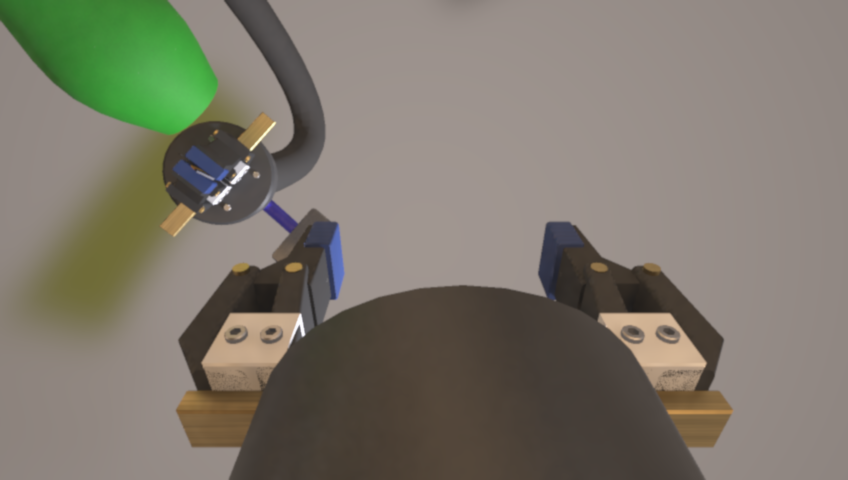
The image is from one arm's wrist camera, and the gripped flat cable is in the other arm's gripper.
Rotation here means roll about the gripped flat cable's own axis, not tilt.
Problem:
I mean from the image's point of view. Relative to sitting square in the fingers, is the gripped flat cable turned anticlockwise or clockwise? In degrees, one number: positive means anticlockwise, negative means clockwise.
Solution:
9

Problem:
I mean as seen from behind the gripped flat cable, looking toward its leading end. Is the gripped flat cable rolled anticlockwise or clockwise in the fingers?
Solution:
clockwise

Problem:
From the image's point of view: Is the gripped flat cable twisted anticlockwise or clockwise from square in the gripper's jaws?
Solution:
anticlockwise
